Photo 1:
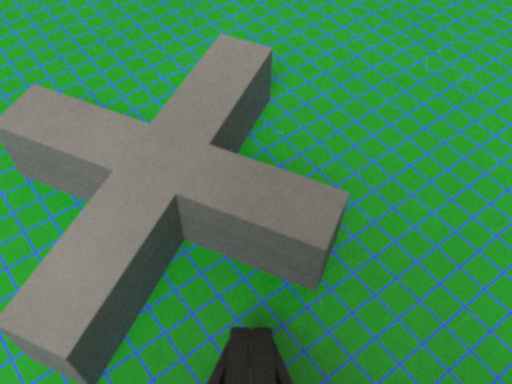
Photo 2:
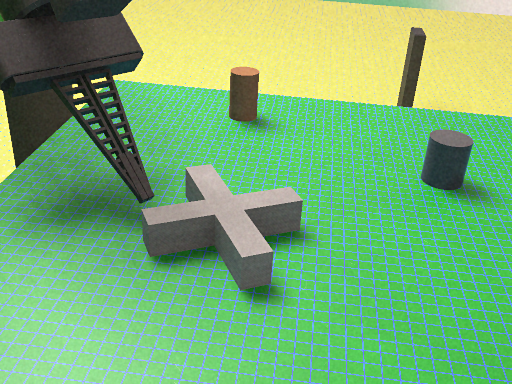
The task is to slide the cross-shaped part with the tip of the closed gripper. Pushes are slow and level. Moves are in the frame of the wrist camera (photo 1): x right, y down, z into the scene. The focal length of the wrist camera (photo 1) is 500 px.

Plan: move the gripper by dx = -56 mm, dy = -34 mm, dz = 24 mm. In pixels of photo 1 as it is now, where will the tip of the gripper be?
(78, 211)

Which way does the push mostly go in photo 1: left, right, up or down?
left

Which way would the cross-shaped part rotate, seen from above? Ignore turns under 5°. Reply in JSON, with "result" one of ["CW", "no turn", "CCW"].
{"result": "CW"}

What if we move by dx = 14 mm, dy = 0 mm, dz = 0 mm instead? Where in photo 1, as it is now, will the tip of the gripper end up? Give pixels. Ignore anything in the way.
(301, 339)

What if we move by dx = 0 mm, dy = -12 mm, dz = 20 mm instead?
(251, 283)
